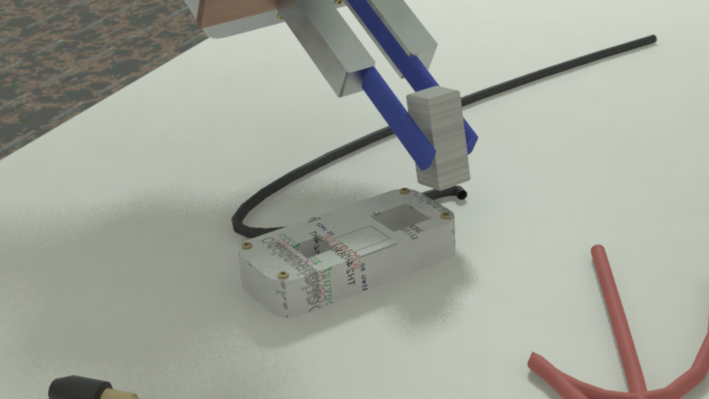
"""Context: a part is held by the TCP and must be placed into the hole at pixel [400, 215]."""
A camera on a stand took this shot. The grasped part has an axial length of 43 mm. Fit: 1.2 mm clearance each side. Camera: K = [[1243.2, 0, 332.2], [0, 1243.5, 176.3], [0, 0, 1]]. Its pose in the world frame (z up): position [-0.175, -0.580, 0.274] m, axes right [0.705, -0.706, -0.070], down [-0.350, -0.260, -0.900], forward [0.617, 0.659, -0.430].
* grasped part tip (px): (444, 182)
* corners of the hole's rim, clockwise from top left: (369, 214), (405, 201), (431, 217), (394, 230)
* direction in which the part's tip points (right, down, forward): [0.15, 0.94, 0.30]
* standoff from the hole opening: 6 mm
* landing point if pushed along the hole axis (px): (444, 193)
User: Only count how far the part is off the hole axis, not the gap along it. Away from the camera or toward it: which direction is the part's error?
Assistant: Away from the camera.
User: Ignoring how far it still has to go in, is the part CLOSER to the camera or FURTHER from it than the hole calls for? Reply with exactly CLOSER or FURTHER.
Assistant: FURTHER
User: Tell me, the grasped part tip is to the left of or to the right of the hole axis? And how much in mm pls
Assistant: 21 mm right
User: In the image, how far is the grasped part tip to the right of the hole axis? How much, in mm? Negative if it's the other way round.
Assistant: 21
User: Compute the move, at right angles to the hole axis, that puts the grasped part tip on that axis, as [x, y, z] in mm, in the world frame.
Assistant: [-29.1, 1.2, 0.0]
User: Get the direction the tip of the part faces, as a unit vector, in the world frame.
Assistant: [-0.04, -0.15, -0.99]
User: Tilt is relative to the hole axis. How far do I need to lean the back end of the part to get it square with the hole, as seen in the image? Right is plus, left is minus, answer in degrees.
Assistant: 5°
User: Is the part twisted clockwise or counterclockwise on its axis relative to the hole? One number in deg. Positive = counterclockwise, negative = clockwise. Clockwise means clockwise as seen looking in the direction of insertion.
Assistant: 0
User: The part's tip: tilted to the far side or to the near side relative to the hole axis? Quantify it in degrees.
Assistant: 8 degrees to the near side
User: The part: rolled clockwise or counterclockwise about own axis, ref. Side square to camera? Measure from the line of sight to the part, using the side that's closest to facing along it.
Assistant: counterclockwise
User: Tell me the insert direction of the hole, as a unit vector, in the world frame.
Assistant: [0.00, 0.00, -1.00]
